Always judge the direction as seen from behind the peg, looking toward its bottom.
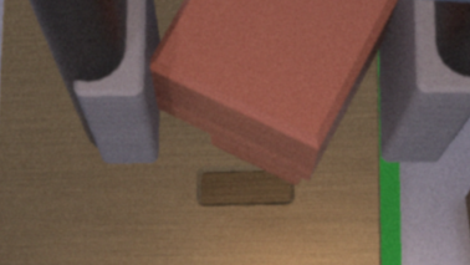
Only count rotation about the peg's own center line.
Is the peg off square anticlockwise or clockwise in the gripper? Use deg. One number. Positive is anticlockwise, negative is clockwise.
-27
